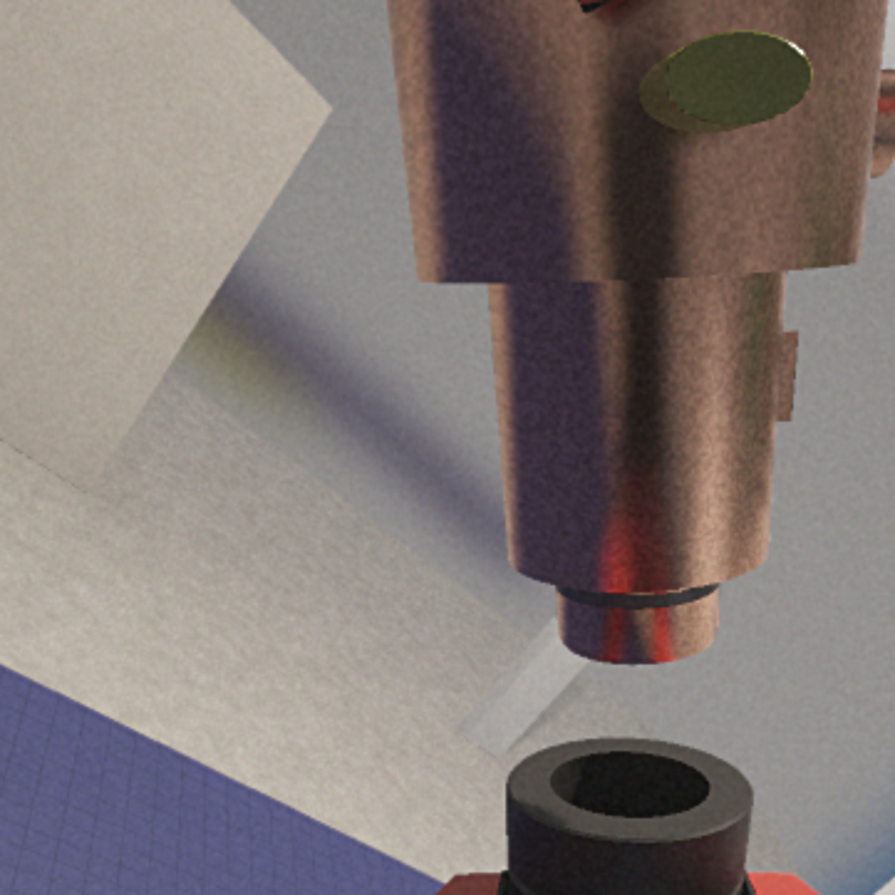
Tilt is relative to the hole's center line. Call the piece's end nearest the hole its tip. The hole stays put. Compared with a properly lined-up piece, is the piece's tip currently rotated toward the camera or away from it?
The tip is rotated 5° away from the camera.

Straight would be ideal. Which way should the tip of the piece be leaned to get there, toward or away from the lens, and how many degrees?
Toward the lens, 5°

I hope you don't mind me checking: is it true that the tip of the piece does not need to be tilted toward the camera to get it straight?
No

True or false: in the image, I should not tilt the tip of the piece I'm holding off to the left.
False

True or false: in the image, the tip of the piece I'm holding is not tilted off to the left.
True

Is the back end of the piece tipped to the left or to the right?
left

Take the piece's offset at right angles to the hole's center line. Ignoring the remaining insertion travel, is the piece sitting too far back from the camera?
No.

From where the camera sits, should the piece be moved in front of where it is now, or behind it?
behind
